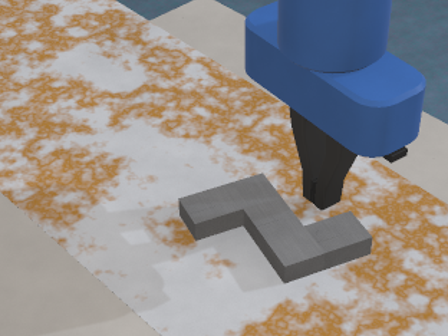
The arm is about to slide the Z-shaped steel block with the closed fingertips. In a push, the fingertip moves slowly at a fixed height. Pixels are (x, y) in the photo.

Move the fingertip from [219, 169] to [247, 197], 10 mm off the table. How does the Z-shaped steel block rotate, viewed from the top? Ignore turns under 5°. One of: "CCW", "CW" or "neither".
neither
